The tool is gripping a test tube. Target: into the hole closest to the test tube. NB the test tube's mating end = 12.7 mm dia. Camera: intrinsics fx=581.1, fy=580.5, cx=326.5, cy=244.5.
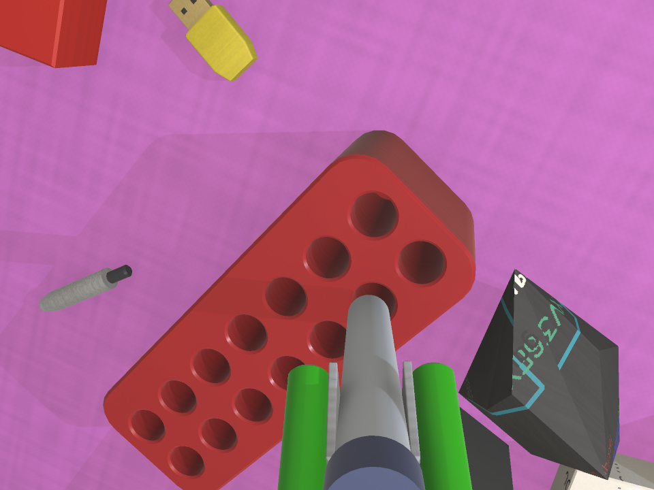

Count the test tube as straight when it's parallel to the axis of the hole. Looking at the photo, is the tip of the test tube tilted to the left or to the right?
To the left.

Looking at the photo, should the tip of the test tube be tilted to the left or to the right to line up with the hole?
To the right.

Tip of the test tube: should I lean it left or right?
Right.

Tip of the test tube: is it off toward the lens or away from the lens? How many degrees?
Away from the lens, 12°

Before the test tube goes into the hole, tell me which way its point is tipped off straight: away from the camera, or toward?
Away

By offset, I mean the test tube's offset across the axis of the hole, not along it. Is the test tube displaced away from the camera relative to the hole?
Yes

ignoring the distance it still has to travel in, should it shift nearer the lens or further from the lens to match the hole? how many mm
nearer the lens, 1.2 mm
